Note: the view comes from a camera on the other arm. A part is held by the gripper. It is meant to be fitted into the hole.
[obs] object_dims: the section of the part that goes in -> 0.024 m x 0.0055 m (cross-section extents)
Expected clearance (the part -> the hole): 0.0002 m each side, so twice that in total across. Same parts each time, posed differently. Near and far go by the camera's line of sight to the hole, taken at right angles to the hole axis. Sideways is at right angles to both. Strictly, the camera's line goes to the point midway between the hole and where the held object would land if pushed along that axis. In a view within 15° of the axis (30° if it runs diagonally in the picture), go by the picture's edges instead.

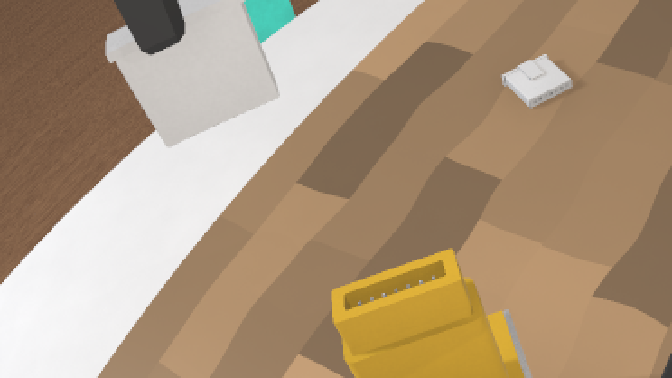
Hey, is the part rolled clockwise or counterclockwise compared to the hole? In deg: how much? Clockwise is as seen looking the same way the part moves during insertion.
8° counterclockwise
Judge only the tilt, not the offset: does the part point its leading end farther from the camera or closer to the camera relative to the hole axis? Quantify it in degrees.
18° farther

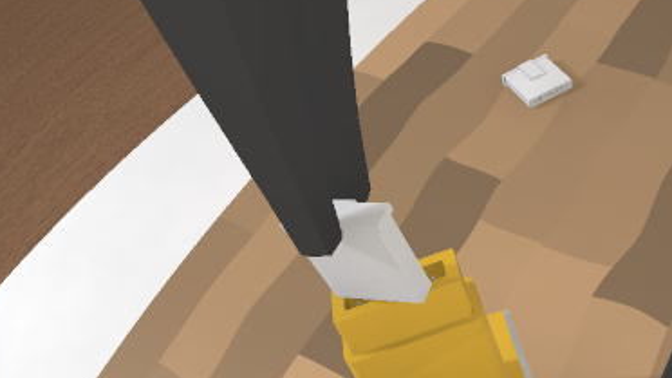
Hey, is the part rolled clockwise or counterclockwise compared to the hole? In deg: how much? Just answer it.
33° clockwise
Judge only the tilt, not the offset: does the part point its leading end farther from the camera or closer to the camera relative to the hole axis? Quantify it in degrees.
4° farther
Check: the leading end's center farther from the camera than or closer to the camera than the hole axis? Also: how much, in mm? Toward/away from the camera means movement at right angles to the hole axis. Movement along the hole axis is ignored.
1 mm closer
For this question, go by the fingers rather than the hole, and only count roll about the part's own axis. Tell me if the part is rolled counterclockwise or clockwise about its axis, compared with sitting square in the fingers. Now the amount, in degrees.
8° clockwise

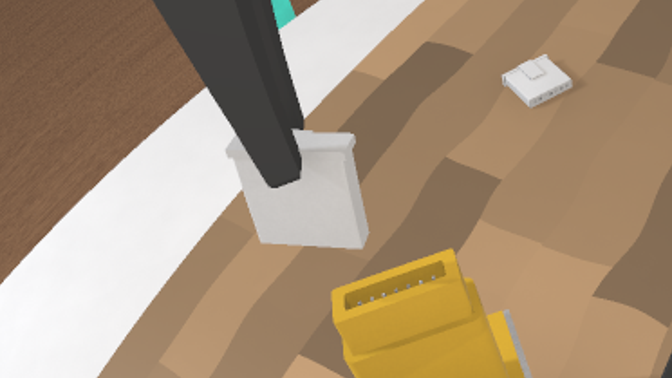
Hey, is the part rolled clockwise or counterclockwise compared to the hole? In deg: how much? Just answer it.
21° clockwise
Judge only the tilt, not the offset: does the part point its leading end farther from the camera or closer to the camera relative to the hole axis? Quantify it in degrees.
8° farther
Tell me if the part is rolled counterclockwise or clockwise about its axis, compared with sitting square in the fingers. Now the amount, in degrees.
21° clockwise

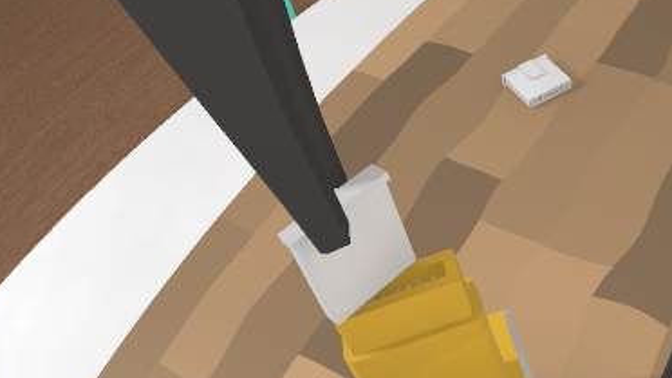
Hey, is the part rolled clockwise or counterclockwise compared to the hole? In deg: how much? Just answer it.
32° counterclockwise
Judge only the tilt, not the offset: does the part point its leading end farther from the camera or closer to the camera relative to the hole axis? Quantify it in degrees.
2° farther
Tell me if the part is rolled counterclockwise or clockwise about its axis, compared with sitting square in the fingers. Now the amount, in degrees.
32° counterclockwise
